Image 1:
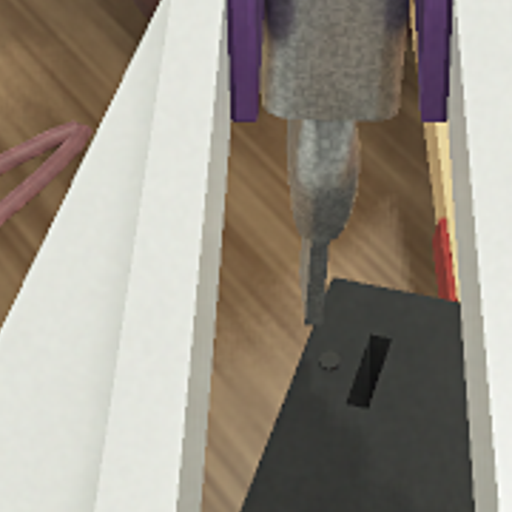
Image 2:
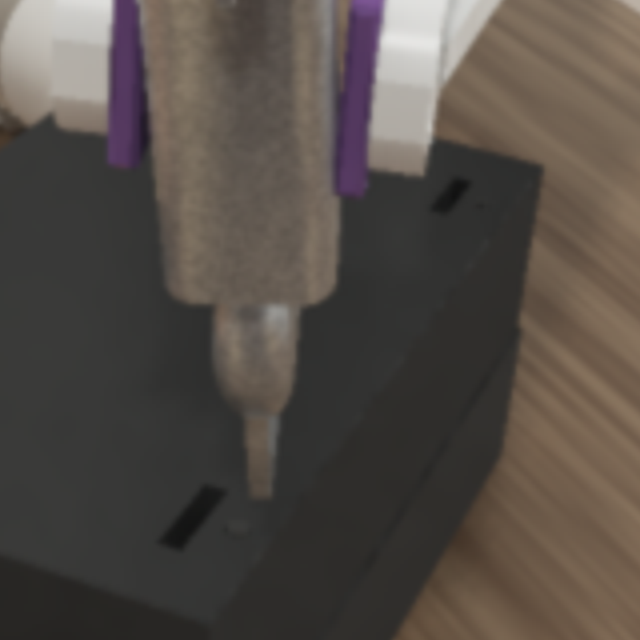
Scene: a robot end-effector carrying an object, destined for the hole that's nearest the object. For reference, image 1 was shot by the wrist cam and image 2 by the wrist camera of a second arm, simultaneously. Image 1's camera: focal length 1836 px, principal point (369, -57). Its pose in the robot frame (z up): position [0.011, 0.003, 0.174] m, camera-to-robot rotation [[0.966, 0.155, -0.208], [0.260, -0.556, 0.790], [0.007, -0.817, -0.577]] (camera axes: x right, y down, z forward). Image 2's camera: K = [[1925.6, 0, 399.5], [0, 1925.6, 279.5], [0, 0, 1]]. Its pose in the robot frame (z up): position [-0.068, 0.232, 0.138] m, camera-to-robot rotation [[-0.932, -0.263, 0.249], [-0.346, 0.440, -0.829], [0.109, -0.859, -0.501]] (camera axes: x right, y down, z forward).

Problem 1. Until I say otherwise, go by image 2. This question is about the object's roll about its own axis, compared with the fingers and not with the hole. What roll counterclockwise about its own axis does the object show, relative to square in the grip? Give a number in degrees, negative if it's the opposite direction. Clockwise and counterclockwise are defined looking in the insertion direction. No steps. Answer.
+5

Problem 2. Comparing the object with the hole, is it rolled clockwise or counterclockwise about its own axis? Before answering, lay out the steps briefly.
Across its lower end, its midline runs from (254, 460) to (274, 460)
Matched to the hole, that would run from (255, 457) to (273, 462)
So it's rolled about 20° counterclockwise
Final answer: counterclockwise

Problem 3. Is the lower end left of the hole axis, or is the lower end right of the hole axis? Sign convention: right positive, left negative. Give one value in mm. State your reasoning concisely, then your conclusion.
Lower end at (264, 460), hole at (193, 516)
Gap along the axis ≈ 7.7 mm
Pushed straight in, it lands at (257, 538)
Its miss has a component of 65.5 px right
Scale that way ≈ 12.45 px/mm
Offset = 65.5 / 12.45 = 5.3 mm
Final answer: +5.3

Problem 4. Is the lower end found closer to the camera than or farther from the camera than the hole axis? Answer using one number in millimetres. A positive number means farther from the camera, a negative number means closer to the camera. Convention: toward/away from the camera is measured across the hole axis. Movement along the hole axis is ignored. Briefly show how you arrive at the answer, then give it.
Image 2: lower end at (264, 460), hole at (193, 516)
Image 1: lower end at (310, 300), hole at (369, 370)
Let g be the gap along the axis, d the offset away from image 2's camera, and s the offset to the right in image 2
s ≈ 5.3 mm
In image 2 it looks 4.7 mm out along the axis: 0.79 g + 0.61 d - 0.01 s = 4.7
In image 1 it looks 6.3 mm out along the axis: 0.66 g - 0.74 d - 0.1 s = 6.3
Solving: g = 7.8 mm, d = -2.3 mm
Final answer: -2.3

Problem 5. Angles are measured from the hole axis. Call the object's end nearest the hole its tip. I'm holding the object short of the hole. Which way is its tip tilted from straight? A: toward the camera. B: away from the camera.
B

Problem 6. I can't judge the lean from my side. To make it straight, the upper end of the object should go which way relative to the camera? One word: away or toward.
away

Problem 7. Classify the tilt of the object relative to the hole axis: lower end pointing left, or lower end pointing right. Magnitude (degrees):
6° right

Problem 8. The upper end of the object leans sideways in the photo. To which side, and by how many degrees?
Left, 6°
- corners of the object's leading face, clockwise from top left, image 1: (299, 275), (315, 275), (321, 325), (304, 325)
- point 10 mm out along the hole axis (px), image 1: (370, 295)
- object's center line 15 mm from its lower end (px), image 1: (321, 158)
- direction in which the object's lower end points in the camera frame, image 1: [-0.08, 0.92, 0.39]
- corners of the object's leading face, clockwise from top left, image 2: (258, 423), (277, 423), (270, 498), (250, 498)
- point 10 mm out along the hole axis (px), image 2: (200, 414)
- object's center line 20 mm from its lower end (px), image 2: (255, 269)
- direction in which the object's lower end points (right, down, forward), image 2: [-0.01, 0.74, 0.67]
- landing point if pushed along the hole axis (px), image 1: (311, 357)

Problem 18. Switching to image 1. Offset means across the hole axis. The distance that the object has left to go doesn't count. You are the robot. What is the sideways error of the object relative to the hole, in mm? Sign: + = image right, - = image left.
-5.5 mm

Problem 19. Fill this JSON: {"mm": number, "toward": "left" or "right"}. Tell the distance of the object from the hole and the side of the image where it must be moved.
{"mm": 5.5, "toward": "right"}
